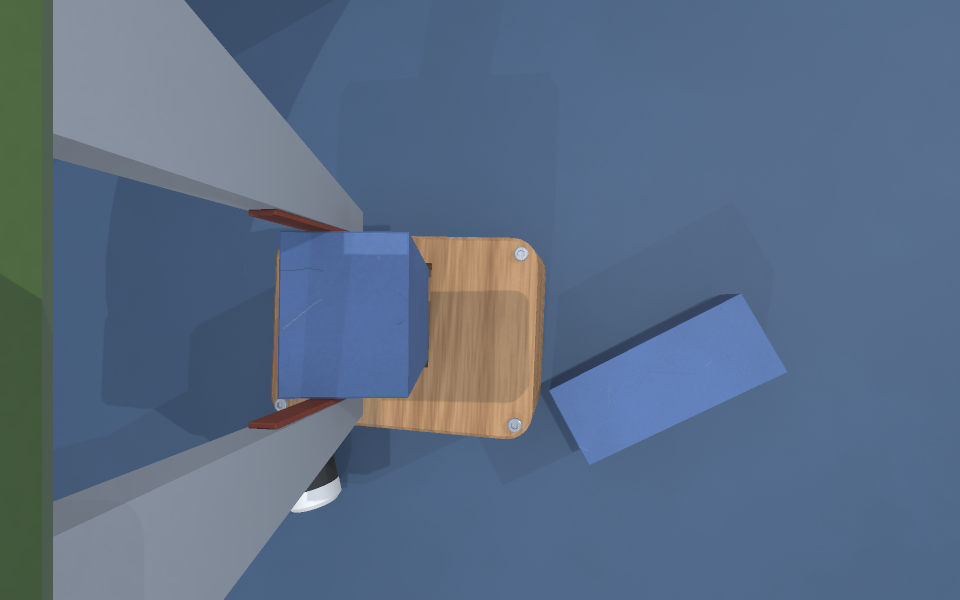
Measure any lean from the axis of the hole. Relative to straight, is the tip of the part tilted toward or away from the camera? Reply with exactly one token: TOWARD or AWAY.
AWAY
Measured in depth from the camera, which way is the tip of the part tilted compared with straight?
Away from the camera
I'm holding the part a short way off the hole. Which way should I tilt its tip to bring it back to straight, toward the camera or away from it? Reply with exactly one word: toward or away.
toward
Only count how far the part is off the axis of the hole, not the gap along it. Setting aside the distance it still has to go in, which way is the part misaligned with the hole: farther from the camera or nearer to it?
Nearer
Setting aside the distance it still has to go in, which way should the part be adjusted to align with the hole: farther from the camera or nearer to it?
Farther
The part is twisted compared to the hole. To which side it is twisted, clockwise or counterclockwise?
Counterclockwise
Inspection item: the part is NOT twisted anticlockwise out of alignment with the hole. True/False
False
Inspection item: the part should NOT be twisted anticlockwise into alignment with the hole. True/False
True
